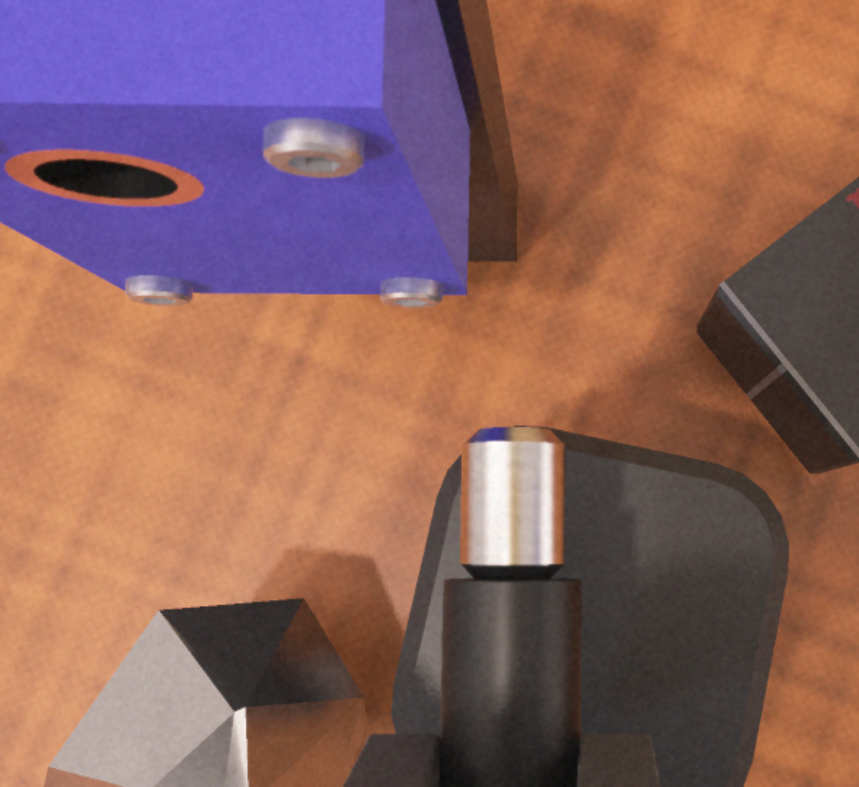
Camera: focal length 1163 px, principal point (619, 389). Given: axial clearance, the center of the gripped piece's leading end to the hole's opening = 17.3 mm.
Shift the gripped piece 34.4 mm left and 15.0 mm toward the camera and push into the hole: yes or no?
Yes. It's already straight, so go ahead.

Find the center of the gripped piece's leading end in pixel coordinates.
(514, 430)

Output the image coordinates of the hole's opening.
(107, 179)

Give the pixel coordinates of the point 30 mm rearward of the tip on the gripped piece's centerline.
(510, 756)

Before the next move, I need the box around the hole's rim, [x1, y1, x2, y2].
[33, 158, 177, 199]

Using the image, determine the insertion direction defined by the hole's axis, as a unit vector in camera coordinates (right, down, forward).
[0.00, -0.99, 0.13]

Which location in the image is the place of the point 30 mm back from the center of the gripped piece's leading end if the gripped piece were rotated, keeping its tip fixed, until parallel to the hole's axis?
(510, 756)

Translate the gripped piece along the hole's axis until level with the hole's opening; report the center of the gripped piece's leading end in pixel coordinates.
(516, 252)
